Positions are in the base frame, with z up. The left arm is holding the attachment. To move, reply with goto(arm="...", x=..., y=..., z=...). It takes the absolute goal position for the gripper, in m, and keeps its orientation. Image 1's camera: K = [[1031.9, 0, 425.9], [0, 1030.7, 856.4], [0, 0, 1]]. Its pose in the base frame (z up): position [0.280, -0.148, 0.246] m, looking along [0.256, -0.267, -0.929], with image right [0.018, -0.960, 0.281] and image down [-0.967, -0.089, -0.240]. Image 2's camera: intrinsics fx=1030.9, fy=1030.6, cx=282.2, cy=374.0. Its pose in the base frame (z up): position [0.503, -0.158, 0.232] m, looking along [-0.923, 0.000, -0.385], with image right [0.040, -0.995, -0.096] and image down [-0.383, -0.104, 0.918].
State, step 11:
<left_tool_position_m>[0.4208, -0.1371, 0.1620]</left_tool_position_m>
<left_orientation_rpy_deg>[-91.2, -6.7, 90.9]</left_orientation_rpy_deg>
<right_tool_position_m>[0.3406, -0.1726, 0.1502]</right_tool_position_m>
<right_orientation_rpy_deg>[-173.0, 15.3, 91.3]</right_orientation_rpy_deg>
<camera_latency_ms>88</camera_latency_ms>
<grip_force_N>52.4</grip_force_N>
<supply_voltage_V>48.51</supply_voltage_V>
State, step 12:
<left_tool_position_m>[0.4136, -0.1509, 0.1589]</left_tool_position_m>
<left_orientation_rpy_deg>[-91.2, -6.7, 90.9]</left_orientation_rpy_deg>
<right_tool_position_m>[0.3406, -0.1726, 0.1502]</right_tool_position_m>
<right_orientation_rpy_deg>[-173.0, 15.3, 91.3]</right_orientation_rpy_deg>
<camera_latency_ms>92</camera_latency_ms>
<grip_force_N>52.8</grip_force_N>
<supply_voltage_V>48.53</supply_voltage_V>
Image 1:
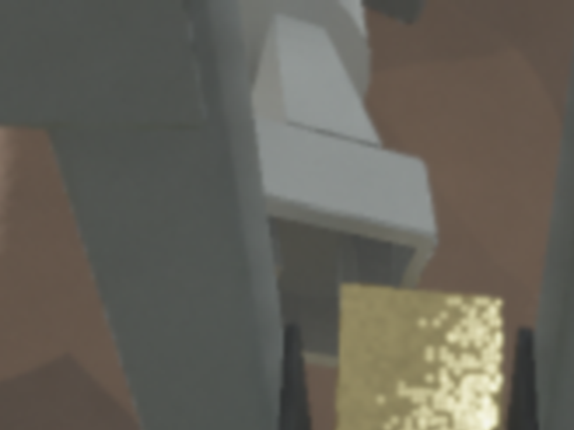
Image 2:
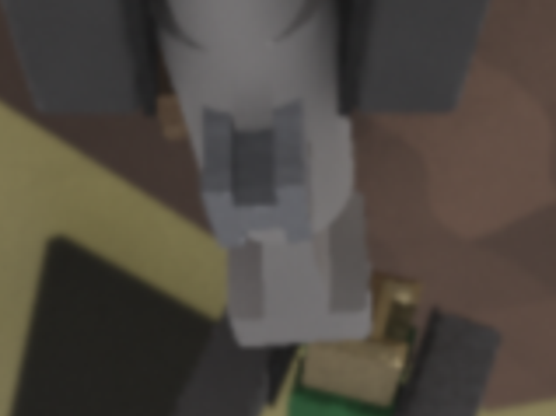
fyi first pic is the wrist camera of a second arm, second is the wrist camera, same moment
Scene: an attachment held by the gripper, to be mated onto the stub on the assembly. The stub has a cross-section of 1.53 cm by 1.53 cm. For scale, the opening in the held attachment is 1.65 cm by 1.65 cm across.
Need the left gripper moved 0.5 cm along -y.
goto(arm="left", x=0.4136, y=-0.1559, z=0.1589)
